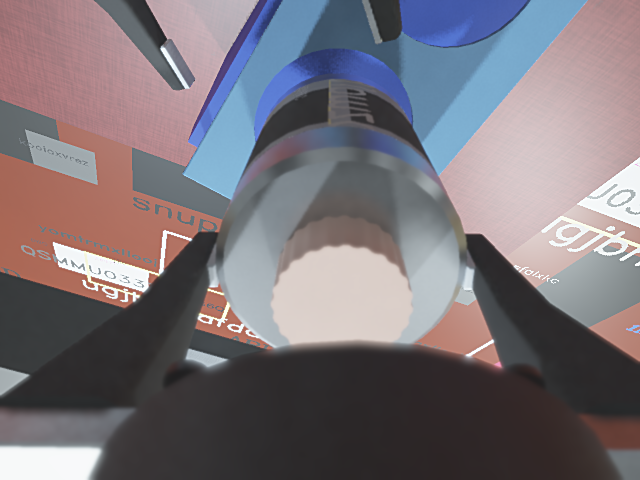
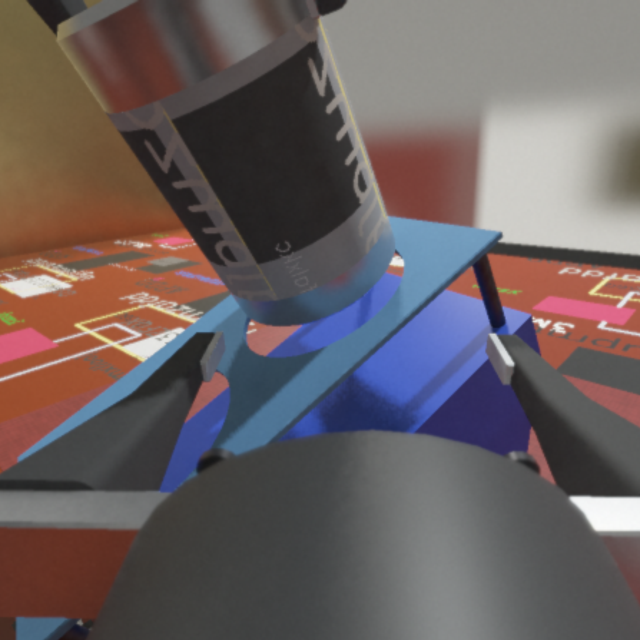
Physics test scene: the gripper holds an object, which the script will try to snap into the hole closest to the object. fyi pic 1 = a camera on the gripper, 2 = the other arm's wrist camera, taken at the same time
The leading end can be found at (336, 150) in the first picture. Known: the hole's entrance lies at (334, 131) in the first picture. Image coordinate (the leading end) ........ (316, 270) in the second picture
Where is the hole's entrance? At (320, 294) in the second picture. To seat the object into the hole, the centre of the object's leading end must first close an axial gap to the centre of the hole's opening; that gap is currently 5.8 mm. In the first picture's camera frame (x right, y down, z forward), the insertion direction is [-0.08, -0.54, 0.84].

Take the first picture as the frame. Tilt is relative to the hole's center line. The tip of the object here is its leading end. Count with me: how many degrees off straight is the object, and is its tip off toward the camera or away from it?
6 degrees, away from the camera.

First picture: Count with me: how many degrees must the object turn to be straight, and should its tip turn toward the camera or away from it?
6 degrees, toward the camera.

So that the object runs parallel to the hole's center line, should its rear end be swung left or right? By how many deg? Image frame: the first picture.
4° right

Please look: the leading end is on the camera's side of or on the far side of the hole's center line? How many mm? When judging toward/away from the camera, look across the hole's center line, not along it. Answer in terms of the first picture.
4.6 mm to the far side

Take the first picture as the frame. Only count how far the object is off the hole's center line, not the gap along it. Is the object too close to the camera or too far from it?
Too far

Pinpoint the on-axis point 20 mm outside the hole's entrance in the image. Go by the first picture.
(341, 154)

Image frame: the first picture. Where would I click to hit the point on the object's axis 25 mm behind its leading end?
(337, 177)

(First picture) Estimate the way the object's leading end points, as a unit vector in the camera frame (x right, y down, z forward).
[0.02, -0.47, 0.88]

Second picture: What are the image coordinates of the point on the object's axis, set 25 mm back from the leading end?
(282, 201)

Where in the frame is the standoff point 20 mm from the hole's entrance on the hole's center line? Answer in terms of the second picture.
(290, 240)

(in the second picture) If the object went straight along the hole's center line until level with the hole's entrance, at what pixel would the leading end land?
(324, 284)

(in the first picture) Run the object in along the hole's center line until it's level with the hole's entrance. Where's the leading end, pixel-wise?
(334, 144)
